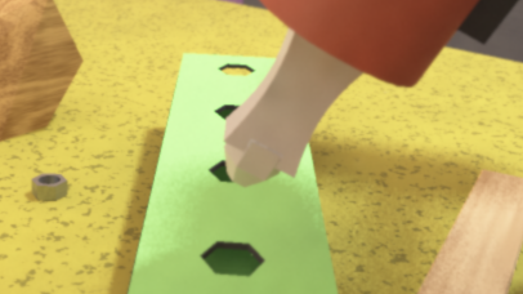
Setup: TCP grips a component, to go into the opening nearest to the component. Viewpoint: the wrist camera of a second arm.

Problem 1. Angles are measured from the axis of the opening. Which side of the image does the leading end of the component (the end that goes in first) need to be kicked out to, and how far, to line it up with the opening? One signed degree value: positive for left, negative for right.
-25.5°
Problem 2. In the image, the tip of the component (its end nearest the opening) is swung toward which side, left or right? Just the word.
left
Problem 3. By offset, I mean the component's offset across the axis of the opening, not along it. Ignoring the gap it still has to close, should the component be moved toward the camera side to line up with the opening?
Yes
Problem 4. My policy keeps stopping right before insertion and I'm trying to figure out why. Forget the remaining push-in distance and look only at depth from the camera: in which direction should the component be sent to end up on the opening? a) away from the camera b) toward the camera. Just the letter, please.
b
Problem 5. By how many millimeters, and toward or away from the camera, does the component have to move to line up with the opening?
3.9 mm toward the camera.
